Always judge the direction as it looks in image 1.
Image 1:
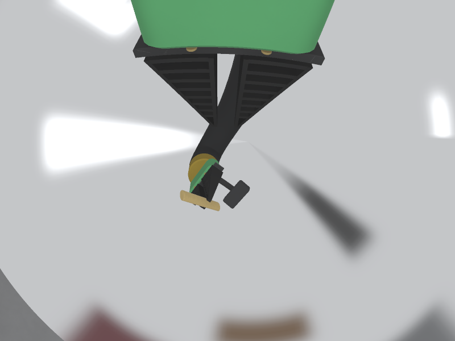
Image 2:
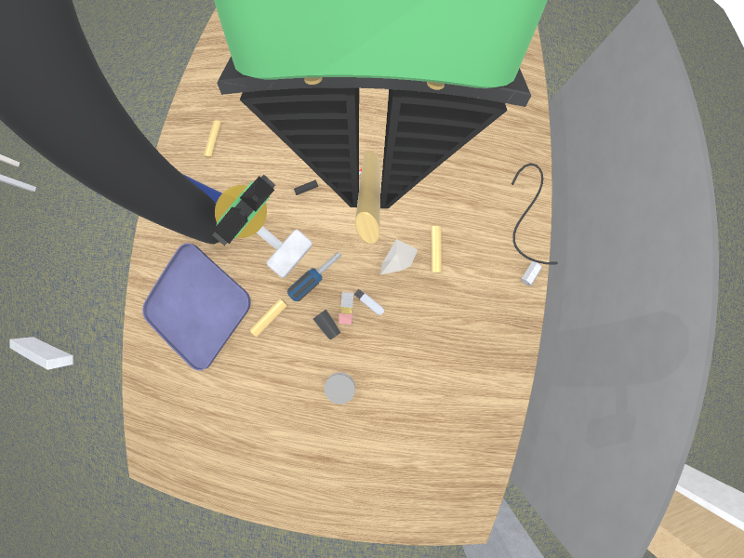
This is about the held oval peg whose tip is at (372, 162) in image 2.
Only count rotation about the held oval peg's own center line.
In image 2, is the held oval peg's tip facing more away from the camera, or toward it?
Away

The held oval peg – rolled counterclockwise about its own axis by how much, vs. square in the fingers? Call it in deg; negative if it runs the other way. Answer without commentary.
-18.6
